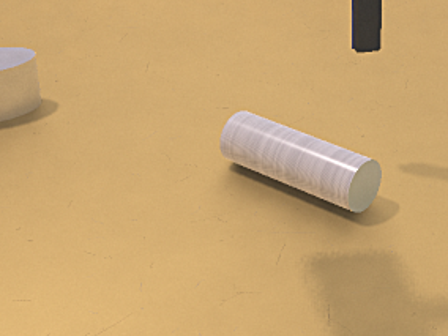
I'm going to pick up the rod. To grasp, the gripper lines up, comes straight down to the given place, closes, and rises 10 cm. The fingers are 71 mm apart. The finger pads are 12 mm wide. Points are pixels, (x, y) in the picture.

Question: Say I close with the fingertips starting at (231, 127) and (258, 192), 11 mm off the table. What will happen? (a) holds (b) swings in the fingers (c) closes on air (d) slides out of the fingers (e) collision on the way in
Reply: d
